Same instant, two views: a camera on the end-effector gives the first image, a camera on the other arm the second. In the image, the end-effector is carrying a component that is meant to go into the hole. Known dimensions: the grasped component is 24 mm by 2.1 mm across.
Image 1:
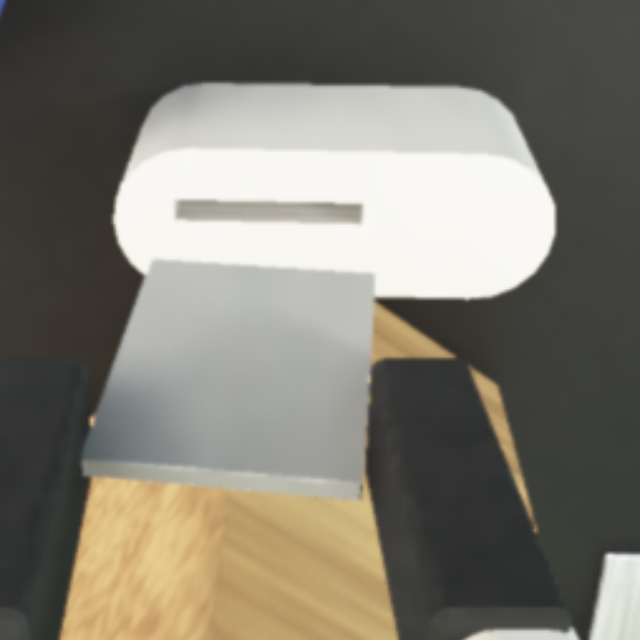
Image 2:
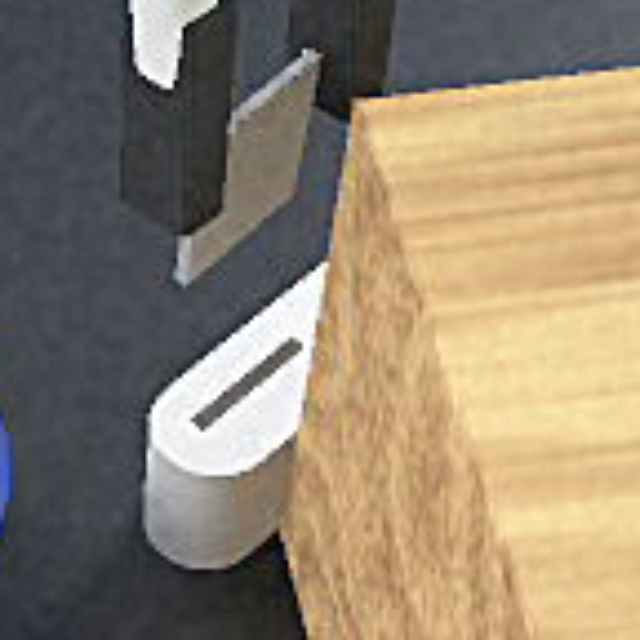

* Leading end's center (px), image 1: (263, 272)
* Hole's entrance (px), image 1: (268, 211)
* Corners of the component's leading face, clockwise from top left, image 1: (152, 257), (376, 271), (375, 288), (153, 273)
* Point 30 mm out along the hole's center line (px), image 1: (260, 325)
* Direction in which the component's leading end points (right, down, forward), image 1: [0.14, -0.57, 0.81]
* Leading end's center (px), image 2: (234, 237)
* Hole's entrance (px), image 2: (248, 383)
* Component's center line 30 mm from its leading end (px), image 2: (256, 109)
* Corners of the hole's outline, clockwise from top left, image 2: (188, 420), (292, 336), (306, 346), (203, 431)
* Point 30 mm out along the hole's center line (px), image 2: (264, 257)
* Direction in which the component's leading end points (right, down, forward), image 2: [0.00, 0.39, 0.92]
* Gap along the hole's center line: 29 mm
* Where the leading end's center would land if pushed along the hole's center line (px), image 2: (220, 361)
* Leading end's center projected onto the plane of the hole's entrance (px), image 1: (270, 167)

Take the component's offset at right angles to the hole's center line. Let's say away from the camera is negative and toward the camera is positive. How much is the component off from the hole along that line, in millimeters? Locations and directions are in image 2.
-4 mm

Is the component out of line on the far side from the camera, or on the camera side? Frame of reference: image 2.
On the far side from the camera, 4 mm.

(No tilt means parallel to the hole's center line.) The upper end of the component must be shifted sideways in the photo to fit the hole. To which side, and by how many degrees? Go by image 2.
Left, 2°

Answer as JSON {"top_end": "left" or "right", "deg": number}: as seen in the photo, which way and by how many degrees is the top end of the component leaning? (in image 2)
{"top_end": "right", "deg": 2}

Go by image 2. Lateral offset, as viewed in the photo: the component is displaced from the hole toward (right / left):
Left

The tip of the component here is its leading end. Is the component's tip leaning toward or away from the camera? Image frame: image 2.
It's leaning away from the camera.
